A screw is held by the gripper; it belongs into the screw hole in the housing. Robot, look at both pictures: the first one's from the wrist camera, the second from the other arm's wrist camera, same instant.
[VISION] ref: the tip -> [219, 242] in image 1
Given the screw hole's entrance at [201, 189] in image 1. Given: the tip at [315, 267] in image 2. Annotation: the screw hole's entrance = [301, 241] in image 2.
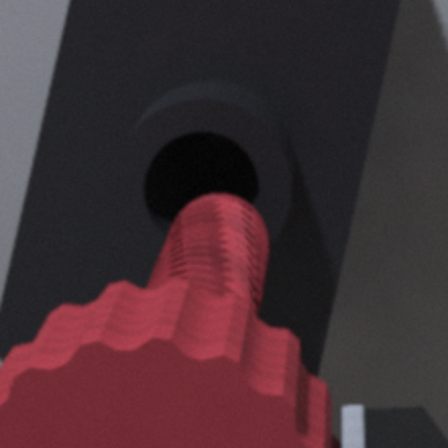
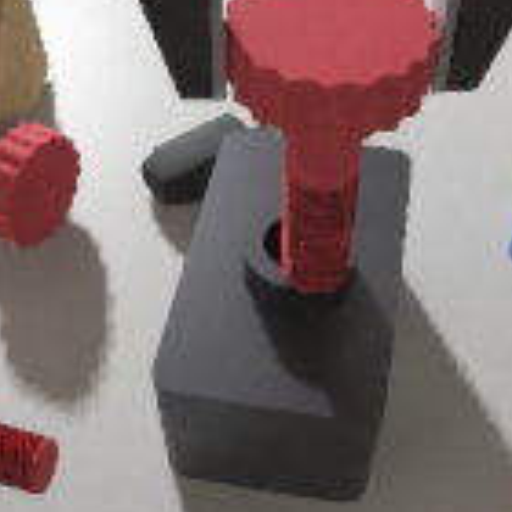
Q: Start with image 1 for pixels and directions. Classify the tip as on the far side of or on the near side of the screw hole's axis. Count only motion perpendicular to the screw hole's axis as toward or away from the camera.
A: far side
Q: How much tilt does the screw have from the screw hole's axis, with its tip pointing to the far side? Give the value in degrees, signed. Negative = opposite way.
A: 0.0
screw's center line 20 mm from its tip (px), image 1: [196, 323]
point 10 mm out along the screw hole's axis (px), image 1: [189, 221]
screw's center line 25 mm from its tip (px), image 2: [322, 165]
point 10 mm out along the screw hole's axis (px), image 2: [302, 203]
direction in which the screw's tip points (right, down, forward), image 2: [0.01, 0.67, 0.74]
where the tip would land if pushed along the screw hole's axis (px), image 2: [315, 268]
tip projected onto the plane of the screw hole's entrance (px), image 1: [219, 242]
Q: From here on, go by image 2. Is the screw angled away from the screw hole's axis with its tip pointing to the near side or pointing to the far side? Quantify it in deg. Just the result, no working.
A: 0.0°
